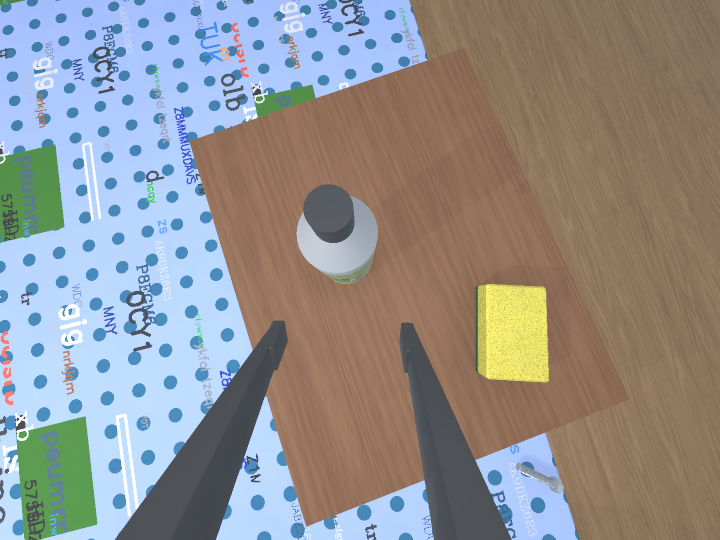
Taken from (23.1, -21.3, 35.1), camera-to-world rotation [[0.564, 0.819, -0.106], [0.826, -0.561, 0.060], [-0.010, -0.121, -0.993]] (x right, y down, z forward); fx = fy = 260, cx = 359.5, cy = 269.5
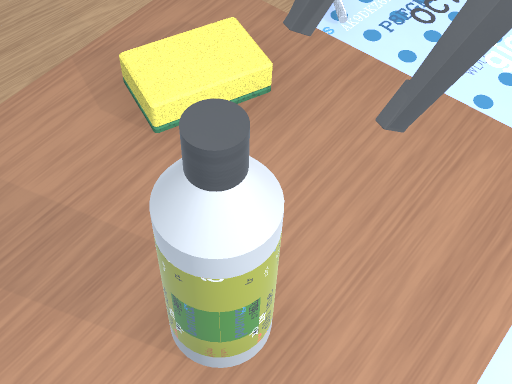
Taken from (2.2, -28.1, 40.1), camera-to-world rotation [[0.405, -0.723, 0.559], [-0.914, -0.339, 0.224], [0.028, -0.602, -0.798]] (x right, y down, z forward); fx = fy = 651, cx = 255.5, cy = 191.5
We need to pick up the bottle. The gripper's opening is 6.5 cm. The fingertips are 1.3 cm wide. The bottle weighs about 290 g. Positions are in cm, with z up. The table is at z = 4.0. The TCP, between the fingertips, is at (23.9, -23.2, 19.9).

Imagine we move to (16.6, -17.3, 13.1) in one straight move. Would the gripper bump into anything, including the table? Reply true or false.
true

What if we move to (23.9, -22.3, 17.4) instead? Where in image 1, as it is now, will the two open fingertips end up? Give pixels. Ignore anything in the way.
(308, 319) and (404, 321)

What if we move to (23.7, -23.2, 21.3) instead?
(277, 331) and (401, 334)

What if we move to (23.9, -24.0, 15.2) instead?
(295, 330) and (381, 332)

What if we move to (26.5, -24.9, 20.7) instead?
(282, 393) and (405, 396)

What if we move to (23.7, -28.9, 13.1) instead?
(250, 359) and (329, 360)

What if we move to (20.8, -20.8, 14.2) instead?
(311, 274) and (391, 275)

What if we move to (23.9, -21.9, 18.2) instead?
(311, 316) and (412, 318)

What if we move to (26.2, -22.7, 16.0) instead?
(325, 348) and (416, 350)
